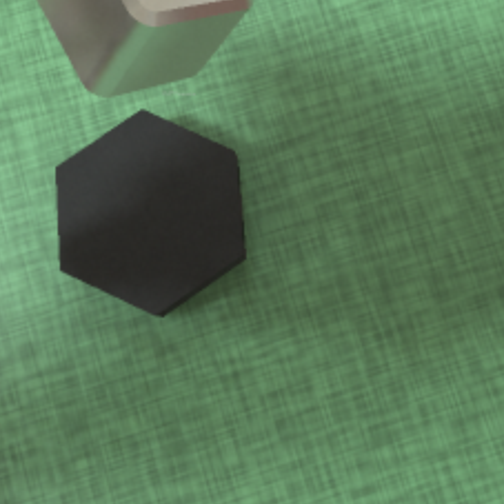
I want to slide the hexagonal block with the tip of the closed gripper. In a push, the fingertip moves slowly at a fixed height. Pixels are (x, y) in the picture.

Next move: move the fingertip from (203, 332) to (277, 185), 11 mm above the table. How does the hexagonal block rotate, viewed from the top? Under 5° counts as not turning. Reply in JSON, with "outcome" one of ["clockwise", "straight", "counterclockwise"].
{"outcome": "counterclockwise"}
